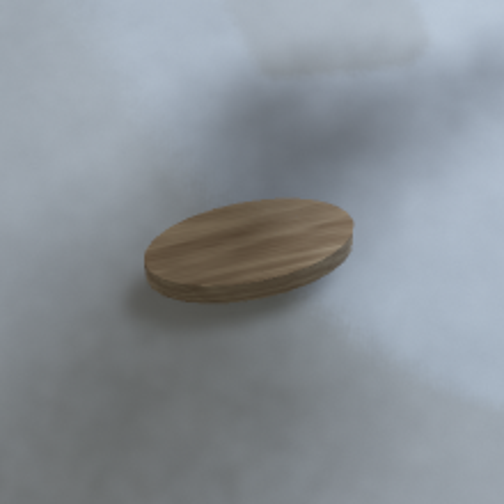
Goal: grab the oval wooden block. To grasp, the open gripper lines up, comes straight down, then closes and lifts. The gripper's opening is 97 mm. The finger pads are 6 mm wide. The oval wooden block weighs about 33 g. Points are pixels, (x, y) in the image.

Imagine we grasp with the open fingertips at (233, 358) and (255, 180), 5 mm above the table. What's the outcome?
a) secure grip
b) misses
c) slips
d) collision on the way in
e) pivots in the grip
a
